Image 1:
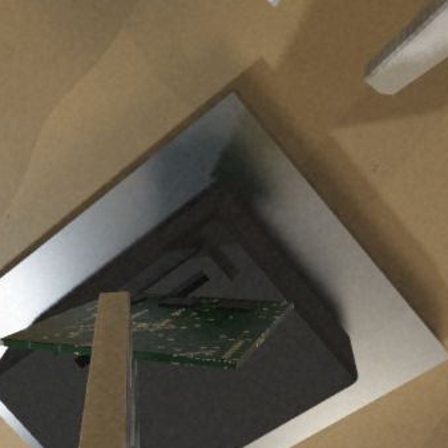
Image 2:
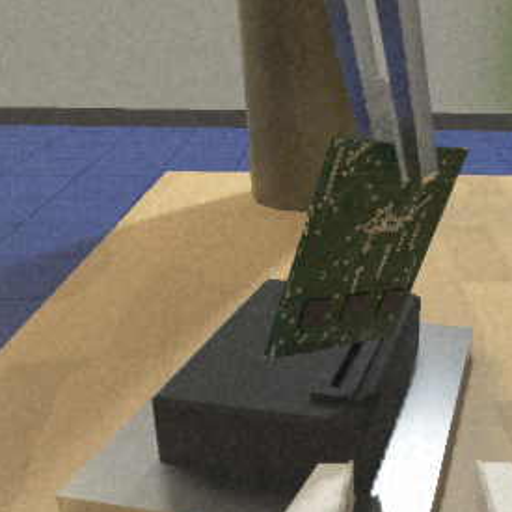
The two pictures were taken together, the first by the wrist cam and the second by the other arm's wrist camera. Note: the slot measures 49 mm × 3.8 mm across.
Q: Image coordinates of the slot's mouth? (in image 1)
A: [138, 321]
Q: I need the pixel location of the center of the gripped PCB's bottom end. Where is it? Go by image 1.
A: [200, 299]
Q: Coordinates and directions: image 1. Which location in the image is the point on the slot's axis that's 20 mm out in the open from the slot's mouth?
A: [127, 355]
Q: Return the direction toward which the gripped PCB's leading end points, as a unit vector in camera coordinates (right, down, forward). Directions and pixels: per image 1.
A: [0.41, -0.06, 0.91]
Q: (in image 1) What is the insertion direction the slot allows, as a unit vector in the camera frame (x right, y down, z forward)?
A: [0.22, -0.33, 0.92]
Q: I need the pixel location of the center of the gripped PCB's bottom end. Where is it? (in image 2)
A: [332, 346]
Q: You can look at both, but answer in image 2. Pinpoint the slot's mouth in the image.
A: [355, 349]
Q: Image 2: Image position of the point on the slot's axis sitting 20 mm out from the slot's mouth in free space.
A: [355, 292]
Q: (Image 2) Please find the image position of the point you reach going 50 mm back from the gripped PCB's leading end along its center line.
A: [389, 190]
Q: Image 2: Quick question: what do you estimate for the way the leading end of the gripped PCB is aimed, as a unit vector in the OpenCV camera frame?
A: [-0.34, 0.82, 0.45]
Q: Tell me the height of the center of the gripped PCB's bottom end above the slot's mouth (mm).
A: 13 mm
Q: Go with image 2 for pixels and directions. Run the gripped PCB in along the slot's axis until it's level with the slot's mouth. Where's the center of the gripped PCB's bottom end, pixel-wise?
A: [332, 384]
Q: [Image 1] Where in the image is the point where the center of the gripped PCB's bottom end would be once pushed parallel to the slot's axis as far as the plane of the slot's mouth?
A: [204, 280]
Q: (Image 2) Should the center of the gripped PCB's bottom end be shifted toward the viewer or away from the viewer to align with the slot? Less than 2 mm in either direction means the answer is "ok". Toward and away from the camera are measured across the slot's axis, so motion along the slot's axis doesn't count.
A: Away
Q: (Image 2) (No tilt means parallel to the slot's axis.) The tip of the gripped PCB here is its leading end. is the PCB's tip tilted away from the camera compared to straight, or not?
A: yes
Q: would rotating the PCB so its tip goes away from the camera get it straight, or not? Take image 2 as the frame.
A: no
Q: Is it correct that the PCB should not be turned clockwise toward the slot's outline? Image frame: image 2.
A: Yes
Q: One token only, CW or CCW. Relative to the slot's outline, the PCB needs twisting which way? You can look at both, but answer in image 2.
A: CCW
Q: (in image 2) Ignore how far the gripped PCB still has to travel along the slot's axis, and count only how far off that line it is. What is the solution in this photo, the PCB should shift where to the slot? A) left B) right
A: B
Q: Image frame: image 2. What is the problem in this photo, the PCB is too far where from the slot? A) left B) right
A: A
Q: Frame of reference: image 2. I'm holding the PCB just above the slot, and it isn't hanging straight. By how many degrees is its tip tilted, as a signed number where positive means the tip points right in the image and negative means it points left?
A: -18°
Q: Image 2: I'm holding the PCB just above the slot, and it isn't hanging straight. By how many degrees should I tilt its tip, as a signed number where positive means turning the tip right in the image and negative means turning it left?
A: 18°
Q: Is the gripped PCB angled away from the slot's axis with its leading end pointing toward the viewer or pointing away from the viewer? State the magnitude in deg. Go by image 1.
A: Away, 12 degrees
